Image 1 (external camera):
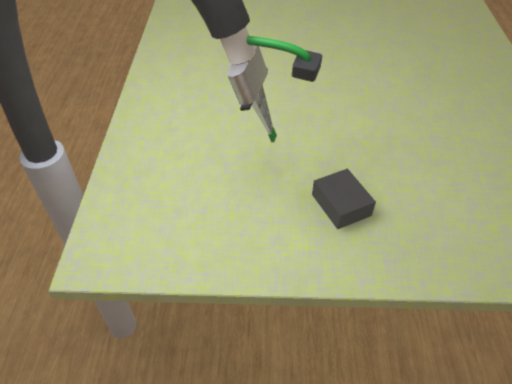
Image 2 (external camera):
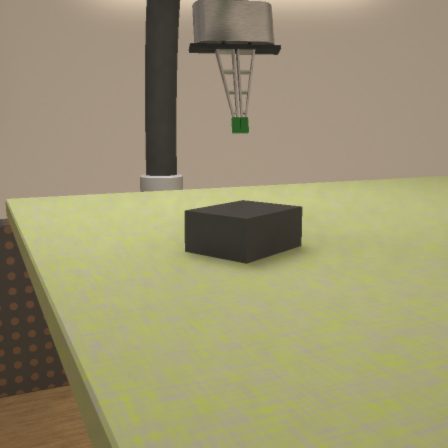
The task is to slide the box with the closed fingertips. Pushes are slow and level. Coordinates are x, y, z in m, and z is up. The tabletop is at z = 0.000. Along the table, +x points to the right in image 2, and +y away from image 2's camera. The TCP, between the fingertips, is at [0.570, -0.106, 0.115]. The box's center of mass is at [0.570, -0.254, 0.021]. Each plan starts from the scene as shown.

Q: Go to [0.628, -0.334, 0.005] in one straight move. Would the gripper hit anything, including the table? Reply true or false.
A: true

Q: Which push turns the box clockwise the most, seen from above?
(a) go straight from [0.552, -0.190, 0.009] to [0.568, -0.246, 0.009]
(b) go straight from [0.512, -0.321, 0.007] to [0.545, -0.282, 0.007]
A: (a)

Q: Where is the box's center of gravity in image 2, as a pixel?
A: [244, 228]
